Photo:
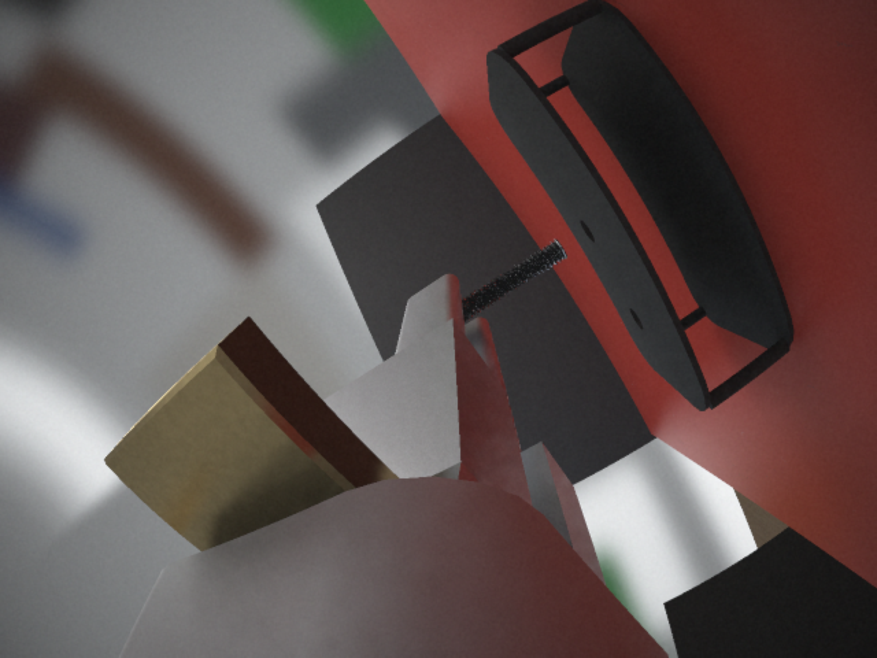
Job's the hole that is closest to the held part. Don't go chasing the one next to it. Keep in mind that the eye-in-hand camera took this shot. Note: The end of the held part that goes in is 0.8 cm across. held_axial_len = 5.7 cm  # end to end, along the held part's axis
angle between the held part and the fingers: 90°
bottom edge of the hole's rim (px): [594, 242]
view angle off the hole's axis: 78°
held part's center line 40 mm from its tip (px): [464, 309]
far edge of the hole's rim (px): [585, 232]
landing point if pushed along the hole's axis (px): [587, 231]
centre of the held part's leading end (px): [561, 248]
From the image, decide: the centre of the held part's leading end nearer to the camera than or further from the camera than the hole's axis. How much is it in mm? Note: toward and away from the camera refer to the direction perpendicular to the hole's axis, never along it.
Can't tell exactly from this view: probably between 2.0 mm nearer and 9.0 mm further. A closer look or another angle would help.
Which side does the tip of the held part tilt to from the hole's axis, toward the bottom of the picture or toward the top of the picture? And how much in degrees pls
0°
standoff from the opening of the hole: 10.9 mm
